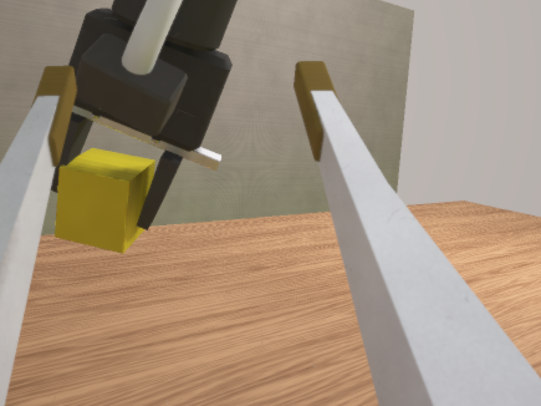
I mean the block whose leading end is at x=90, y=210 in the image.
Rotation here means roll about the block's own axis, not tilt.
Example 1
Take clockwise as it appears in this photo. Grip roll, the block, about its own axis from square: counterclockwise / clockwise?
counterclockwise

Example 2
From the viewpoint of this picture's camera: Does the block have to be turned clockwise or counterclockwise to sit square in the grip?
clockwise

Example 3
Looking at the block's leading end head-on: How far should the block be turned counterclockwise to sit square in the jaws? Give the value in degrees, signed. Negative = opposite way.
-15

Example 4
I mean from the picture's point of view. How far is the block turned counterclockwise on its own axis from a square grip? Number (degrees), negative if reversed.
+15
